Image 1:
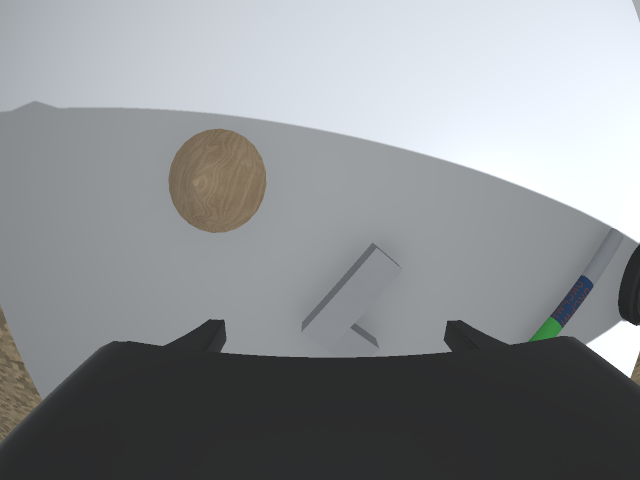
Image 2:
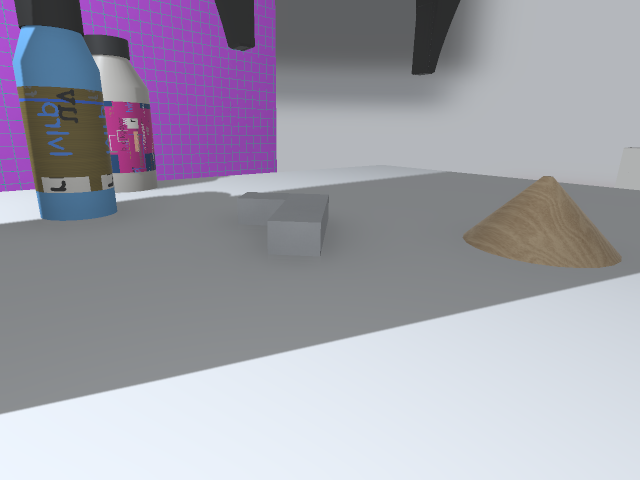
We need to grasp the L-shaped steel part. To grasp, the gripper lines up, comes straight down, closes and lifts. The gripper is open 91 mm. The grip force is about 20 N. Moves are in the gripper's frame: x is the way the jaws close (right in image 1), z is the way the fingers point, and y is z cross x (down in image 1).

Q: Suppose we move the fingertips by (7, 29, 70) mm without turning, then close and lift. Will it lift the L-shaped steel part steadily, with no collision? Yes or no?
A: Yes

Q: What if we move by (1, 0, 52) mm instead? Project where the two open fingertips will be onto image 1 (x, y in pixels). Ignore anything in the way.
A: (251, 286) and (412, 288)

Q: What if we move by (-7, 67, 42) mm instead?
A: (243, 390) and (389, 391)

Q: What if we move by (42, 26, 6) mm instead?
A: (327, 376) and (503, 362)

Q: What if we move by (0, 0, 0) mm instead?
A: (225, 329) and (444, 330)
